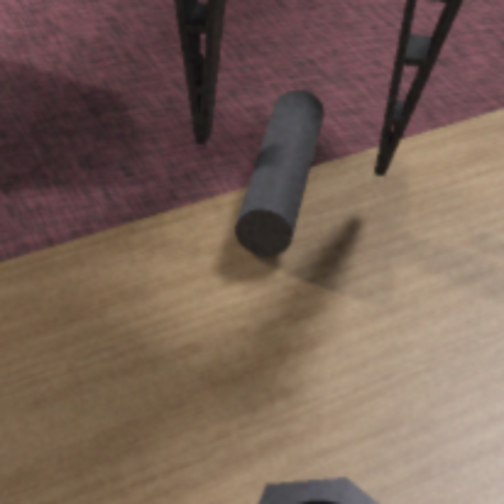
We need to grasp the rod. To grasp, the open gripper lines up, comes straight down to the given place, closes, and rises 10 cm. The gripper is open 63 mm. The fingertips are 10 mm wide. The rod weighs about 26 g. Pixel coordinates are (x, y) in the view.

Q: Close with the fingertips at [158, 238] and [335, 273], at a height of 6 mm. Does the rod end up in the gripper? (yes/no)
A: no
